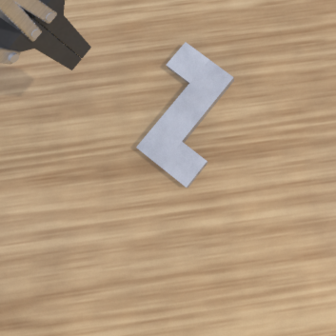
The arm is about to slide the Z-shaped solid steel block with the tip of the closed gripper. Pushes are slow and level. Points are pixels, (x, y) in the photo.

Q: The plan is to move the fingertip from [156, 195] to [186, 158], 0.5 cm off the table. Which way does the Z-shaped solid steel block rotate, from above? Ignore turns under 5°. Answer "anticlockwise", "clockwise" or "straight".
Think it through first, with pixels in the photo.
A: In the photo, it goes mostly up.
The center of mass is at [186, 112].
The push's line passes right of the center of mass.
Pushing up, right of the center of mass, turns it counterclockwise.
Answer: anticlockwise
